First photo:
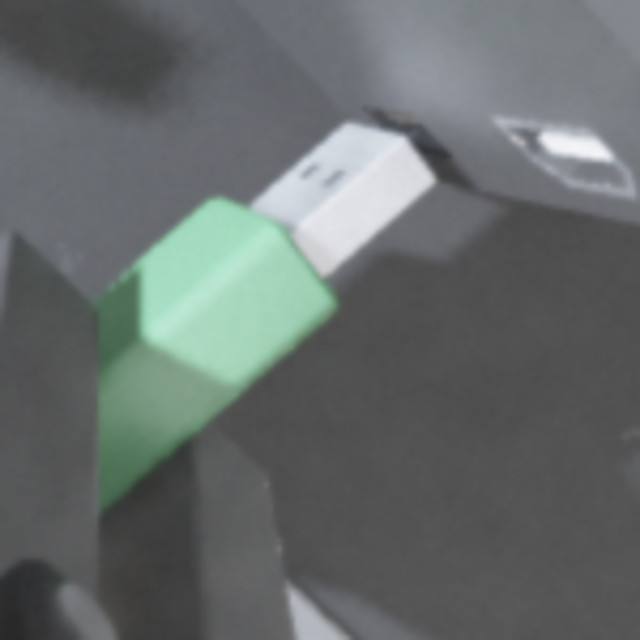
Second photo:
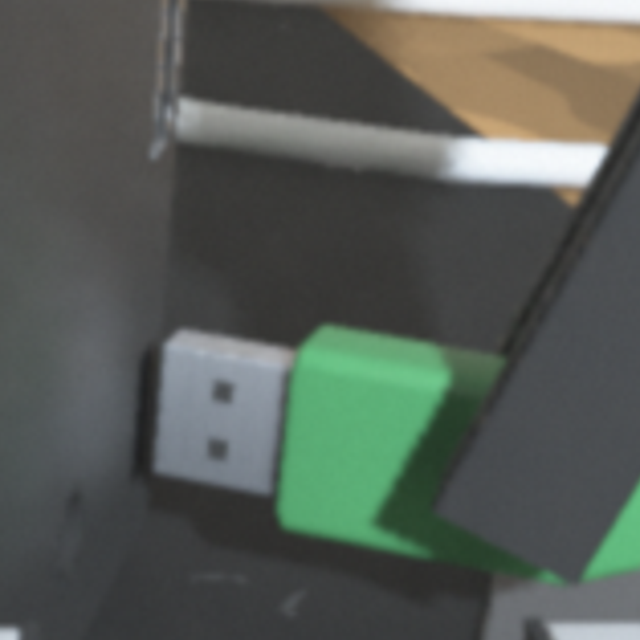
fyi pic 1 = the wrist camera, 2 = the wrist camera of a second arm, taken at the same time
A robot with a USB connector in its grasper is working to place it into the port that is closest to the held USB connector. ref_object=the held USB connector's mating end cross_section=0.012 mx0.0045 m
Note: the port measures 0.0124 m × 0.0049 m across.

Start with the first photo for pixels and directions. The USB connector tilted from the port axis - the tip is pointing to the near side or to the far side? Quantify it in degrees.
Far side, 3 degrees

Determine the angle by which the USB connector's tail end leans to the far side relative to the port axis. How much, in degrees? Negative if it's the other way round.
-3

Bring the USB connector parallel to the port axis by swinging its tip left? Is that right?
Yes

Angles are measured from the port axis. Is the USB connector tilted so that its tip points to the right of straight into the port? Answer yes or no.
yes

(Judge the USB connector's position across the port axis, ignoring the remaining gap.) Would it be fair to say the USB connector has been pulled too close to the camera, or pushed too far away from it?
pulled

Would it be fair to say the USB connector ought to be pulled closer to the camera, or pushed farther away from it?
pushed

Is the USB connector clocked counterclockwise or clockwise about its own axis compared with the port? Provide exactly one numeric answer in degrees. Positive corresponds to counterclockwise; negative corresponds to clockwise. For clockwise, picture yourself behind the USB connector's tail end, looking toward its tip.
-4
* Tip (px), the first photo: (392, 150)
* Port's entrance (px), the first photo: (407, 131)
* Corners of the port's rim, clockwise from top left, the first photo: (361, 107), (412, 113), (455, 158), (401, 148)
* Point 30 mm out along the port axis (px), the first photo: (147, 406)
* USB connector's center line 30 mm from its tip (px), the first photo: (103, 397)
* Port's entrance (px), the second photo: (140, 414)
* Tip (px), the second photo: (166, 401)
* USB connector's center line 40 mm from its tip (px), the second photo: (621, 488)
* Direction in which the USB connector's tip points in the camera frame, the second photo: [-0.94, -0.19, 0.27]
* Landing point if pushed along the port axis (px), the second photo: (141, 397)
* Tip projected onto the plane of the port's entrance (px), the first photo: (411, 129)

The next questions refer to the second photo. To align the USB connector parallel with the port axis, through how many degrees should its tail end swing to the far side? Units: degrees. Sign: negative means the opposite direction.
6

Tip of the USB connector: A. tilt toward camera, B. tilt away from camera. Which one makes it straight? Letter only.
A
